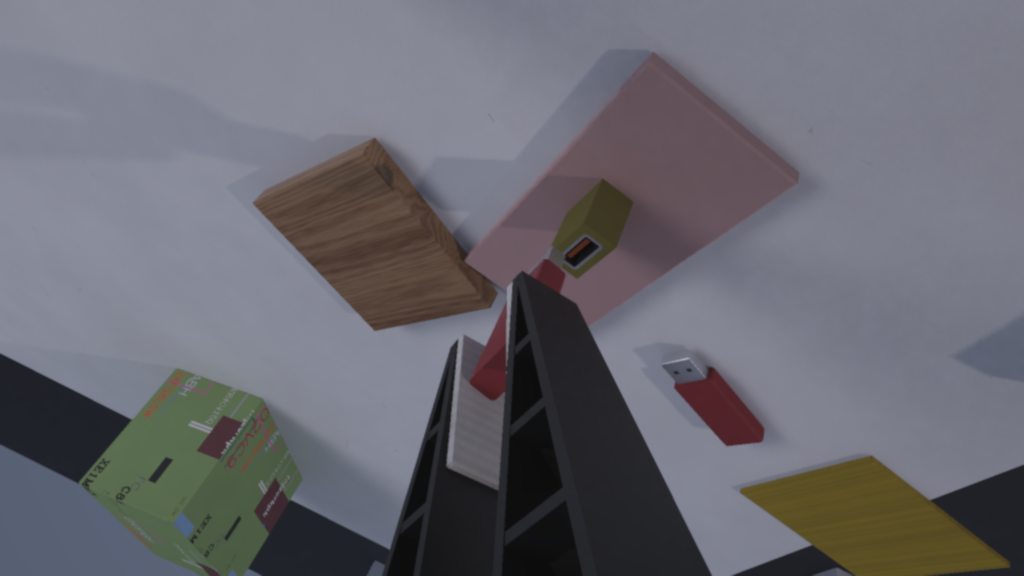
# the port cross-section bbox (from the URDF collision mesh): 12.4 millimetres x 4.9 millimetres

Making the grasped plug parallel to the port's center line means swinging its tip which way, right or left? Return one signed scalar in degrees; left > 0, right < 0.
-2
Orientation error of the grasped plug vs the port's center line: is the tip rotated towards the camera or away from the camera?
Away
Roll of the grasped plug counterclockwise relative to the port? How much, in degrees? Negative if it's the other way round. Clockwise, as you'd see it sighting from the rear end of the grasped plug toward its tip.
-1
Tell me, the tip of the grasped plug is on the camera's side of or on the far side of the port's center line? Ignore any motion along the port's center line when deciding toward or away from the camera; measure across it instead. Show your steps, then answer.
Tip at [545, 265], port at [580, 252]
Gap along the axis ≈ 11.3 mm
Pushed straight in, it lands at [558, 237]
Its miss has a component of 4.6 px towards the camera
Scale that way ≈ 2.52 px/mm
Offset = 4.6 / 2.52 = 1.8 mm
=> Camera's side
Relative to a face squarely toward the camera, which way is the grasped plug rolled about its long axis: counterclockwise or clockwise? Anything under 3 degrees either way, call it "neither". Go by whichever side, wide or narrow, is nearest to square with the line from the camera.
Clockwise
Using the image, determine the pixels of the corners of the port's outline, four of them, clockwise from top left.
[561, 257], [585, 236], [599, 246], [574, 267]
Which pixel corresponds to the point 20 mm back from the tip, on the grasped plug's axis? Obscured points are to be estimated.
[530, 301]
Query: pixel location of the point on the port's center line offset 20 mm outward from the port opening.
[558, 303]
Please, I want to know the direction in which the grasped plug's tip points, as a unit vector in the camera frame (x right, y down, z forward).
[0.21, -0.46, 0.86]
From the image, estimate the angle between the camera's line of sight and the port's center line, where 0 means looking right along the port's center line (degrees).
46
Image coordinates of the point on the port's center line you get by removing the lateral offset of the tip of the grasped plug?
[568, 280]
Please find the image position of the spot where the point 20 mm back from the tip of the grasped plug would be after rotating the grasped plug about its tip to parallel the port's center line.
[519, 320]
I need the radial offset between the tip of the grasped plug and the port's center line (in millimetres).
7.5
